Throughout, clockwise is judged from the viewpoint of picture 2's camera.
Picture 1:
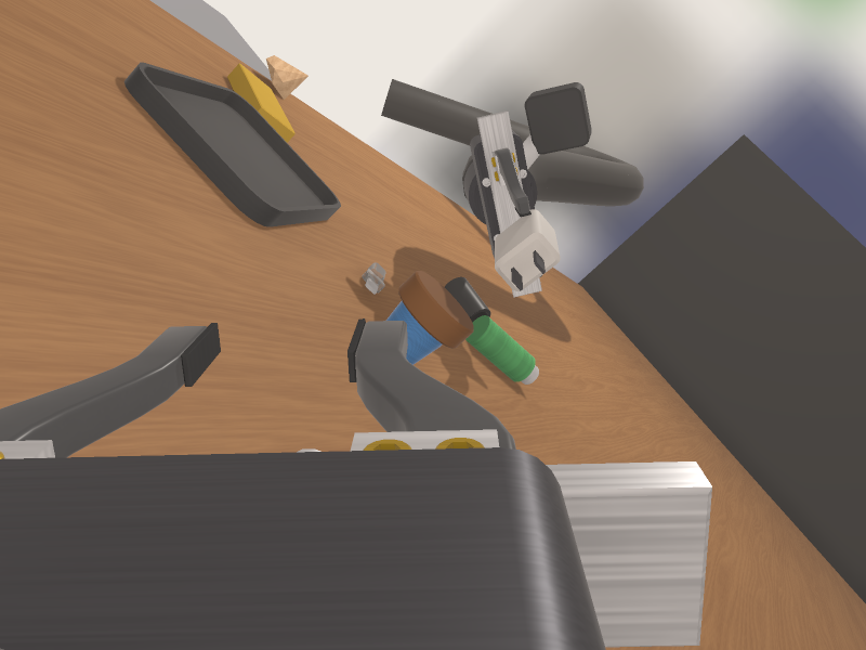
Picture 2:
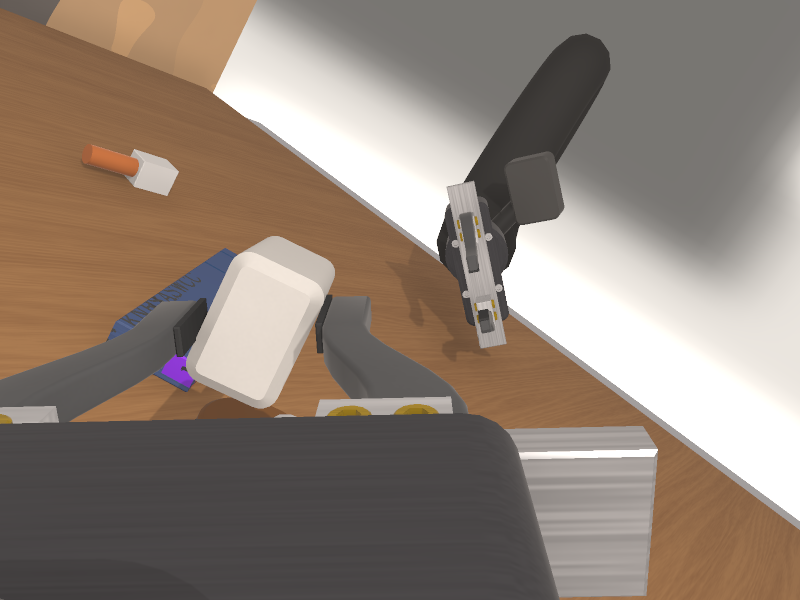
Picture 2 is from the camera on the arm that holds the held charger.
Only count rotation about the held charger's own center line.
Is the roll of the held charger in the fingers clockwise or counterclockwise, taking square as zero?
clockwise

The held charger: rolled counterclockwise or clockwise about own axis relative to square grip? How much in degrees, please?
28° clockwise
